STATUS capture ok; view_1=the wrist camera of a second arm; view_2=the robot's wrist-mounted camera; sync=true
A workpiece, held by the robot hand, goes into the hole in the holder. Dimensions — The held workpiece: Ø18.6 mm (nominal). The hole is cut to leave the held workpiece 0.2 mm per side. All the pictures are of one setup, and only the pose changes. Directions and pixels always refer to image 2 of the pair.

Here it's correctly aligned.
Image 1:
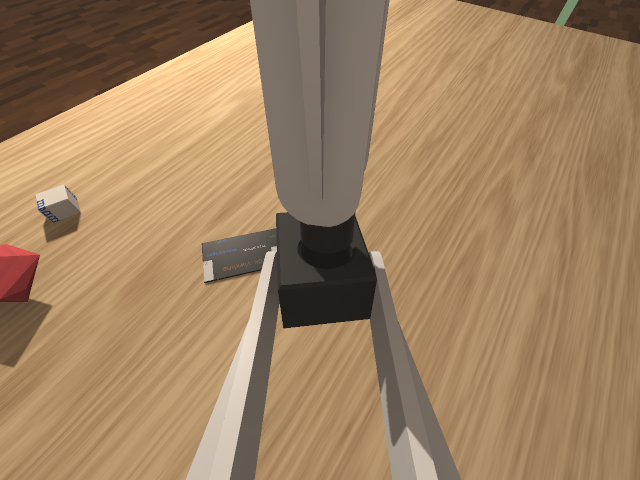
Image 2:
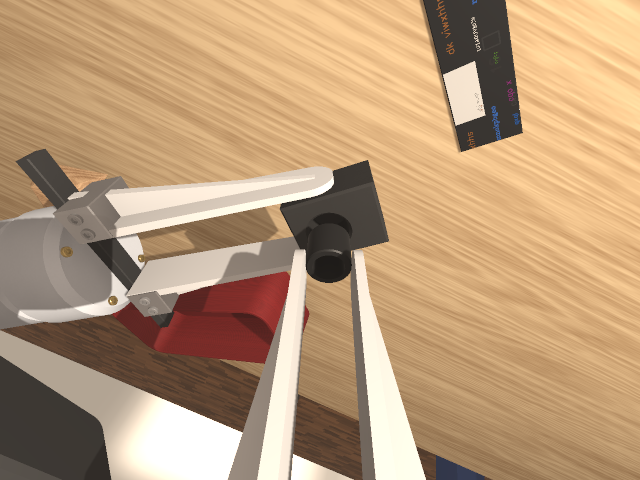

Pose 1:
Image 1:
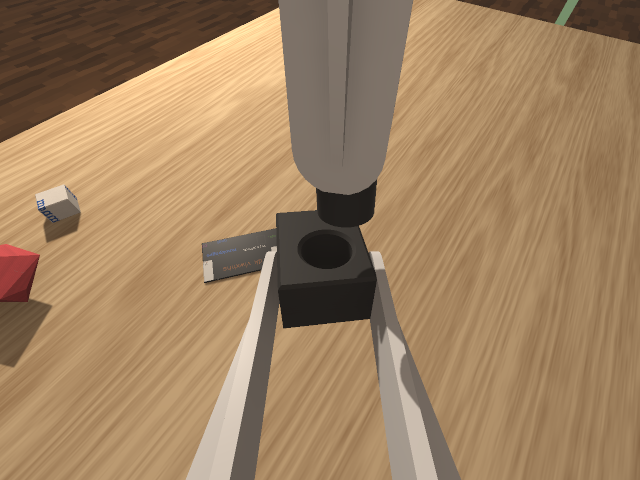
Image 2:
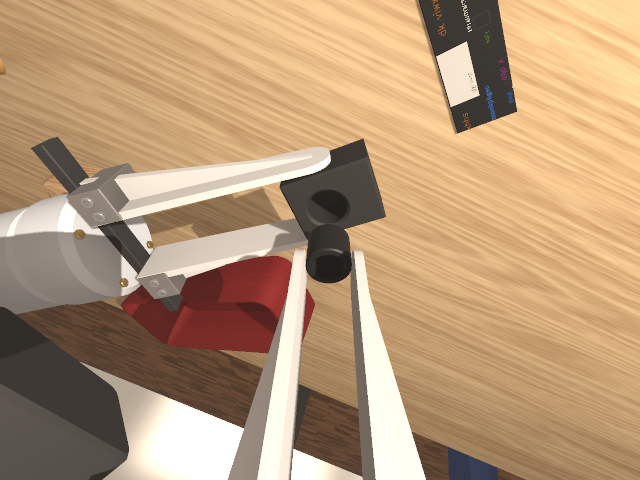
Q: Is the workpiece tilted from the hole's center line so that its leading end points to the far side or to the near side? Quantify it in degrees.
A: 3° to the far side
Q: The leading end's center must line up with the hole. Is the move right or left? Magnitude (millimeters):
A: 0.8 mm left
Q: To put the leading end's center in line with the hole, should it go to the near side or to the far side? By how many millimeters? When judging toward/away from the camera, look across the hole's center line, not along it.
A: 5.9 mm to the near side
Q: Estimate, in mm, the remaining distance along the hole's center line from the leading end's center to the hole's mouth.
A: 17.3 mm

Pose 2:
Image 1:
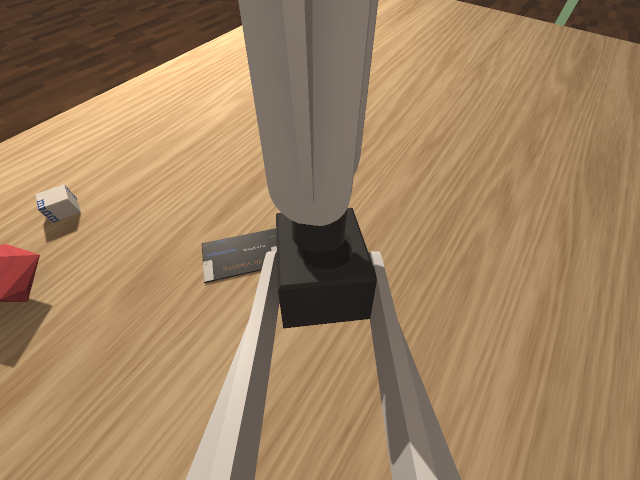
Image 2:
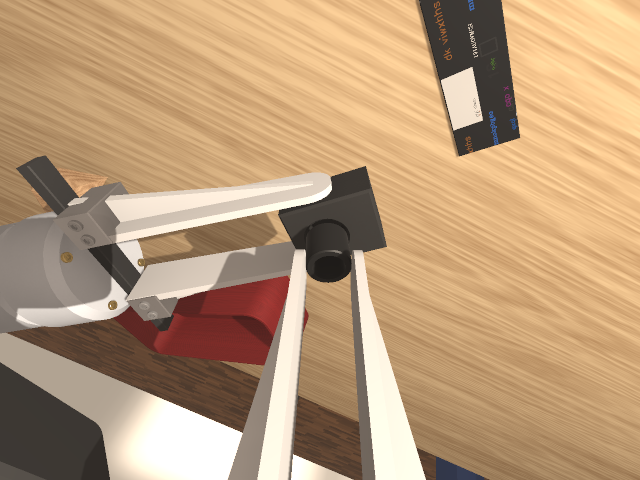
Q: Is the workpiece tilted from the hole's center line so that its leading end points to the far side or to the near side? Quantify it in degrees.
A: 1° to the near side
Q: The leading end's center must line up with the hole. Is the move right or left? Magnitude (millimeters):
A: 0.1 mm right
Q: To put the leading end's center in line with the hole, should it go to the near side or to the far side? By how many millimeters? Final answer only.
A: 3.1 mm to the far side
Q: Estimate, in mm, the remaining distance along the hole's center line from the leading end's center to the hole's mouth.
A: 5.3 mm

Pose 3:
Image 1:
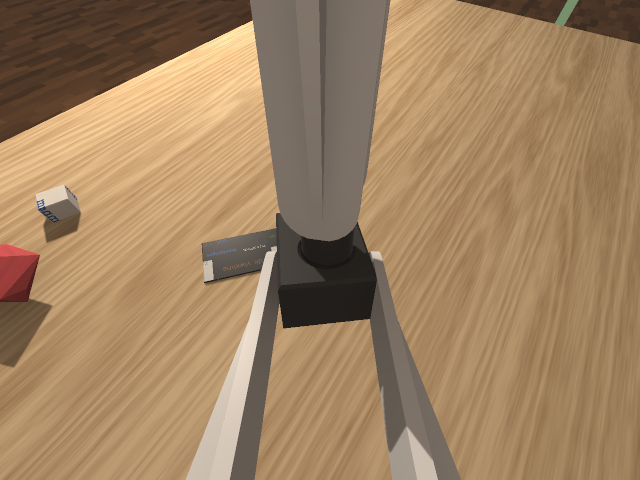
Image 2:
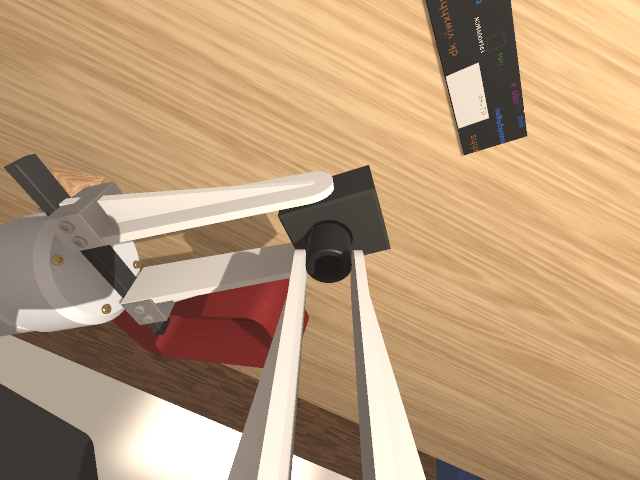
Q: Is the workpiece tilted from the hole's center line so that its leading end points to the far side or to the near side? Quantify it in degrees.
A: 0°
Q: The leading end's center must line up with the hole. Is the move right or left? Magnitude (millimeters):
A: 0.1 mm left
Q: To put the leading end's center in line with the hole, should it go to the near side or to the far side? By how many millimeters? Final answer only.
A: 0.1 mm to the near side
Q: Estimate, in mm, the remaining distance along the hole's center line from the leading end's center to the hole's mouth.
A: 0.5 mm

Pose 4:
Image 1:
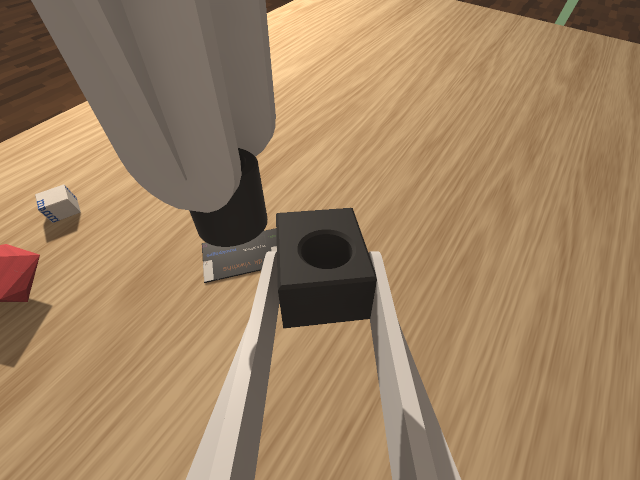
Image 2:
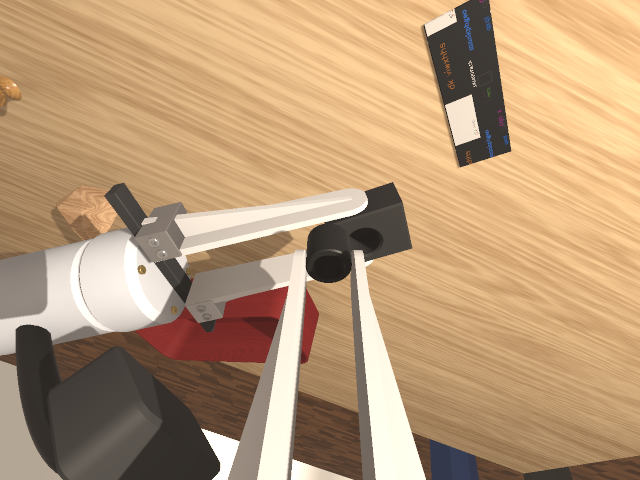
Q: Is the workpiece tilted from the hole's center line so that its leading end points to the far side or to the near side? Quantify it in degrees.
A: 1° to the far side
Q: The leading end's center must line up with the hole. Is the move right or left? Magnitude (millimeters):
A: 17.2 mm right
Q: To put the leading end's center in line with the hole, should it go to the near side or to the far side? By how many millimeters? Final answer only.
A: 25.6 mm to the far side
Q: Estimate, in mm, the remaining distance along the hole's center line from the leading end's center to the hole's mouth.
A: 24.4 mm
